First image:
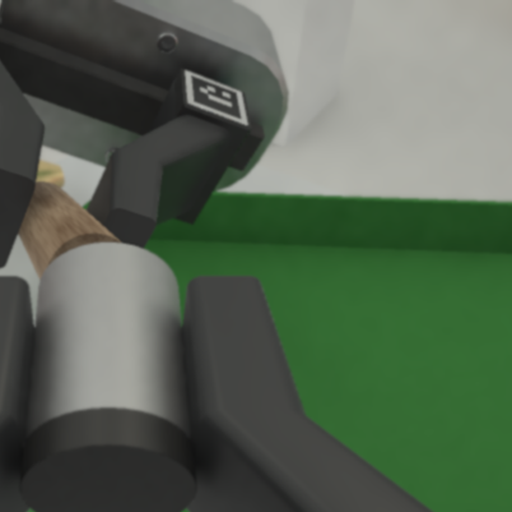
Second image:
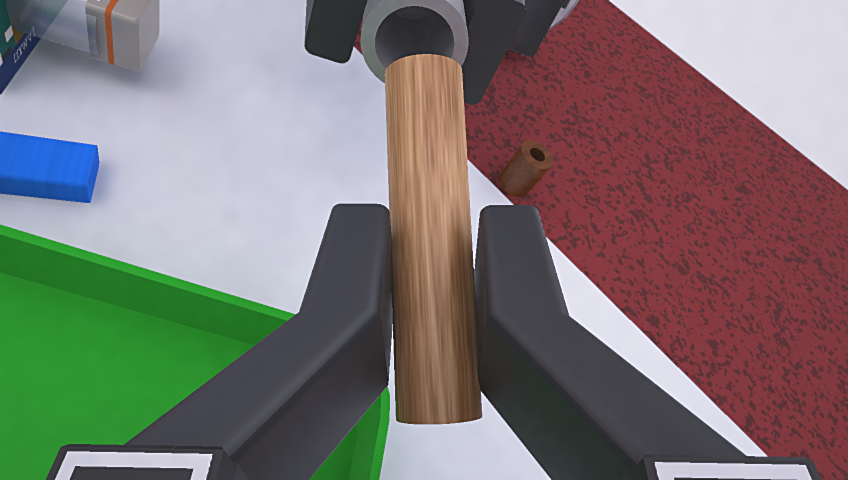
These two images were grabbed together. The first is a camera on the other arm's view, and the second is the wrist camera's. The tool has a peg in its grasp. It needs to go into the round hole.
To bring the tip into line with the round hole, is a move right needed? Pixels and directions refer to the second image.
No

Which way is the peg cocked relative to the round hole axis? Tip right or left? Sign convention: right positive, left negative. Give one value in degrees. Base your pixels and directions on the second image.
-1

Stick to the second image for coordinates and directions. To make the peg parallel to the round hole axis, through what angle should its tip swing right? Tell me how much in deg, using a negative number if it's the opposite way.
+1

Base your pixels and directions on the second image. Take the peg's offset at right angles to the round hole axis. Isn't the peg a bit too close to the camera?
No

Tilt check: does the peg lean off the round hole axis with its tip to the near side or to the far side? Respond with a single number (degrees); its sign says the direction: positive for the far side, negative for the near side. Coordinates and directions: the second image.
-32

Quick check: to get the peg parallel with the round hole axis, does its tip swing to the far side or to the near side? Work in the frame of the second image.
Far side
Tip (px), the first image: (91,279)
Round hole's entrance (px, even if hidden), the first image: (108,294)
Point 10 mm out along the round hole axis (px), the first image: (108,246)
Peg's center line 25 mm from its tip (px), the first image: (65,244)
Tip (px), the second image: (423,73)
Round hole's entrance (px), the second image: (414,45)
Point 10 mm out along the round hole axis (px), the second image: (415,74)
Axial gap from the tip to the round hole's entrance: 5.0 mm
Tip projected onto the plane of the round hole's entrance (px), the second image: (422,59)
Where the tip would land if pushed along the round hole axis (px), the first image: (91,304)

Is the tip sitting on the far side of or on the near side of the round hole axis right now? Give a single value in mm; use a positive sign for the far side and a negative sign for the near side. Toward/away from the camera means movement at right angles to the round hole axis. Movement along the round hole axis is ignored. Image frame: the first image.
+2.1

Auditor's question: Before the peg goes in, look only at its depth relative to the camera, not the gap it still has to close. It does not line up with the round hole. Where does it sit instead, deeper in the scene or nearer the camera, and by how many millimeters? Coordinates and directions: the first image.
Deeper in the scene, 2.1 mm
